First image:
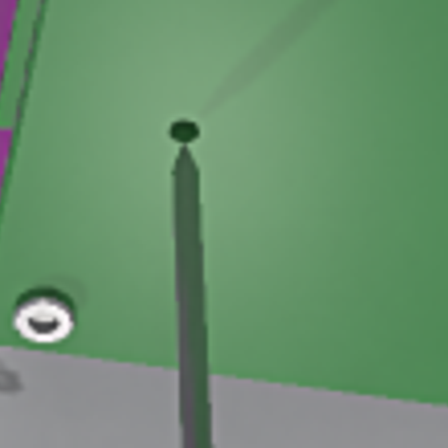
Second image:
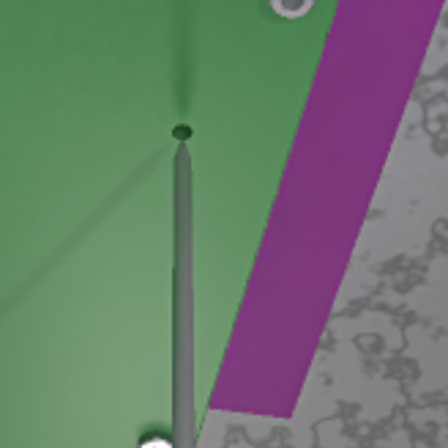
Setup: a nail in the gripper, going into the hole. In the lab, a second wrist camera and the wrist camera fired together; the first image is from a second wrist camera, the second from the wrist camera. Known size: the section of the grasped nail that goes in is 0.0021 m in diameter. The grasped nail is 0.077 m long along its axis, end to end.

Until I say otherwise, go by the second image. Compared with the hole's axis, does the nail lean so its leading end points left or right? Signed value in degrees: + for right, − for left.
1

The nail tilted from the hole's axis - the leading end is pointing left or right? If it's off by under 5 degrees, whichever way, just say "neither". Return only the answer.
neither

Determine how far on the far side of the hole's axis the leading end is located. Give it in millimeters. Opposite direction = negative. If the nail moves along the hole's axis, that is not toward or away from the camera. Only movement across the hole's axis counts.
0

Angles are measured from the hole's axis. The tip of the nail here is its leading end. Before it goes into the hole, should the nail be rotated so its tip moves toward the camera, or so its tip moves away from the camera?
It should be rotated so its tip moves away from the camera.

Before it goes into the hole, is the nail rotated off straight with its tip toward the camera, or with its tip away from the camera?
It's rotated with its tip toward the camera.

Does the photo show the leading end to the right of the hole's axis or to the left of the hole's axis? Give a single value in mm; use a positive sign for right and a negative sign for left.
0
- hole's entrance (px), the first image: [184, 131]
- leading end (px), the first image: [184, 144]
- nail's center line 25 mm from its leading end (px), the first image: [194, 393]
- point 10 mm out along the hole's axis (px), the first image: [185, 226]
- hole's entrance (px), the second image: [182, 132]
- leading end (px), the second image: [182, 139]
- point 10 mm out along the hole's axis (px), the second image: [184, 194]
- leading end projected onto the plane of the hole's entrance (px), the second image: [182, 132]
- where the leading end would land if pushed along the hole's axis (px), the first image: [184, 132]
